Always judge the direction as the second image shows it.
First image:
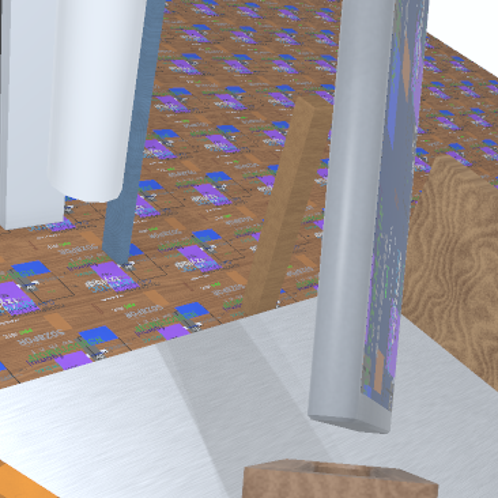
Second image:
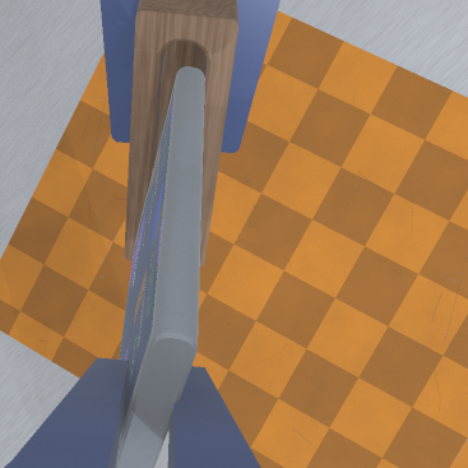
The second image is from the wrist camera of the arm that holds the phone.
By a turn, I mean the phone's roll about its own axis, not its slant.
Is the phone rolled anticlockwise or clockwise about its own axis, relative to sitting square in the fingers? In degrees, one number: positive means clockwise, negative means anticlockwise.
+8
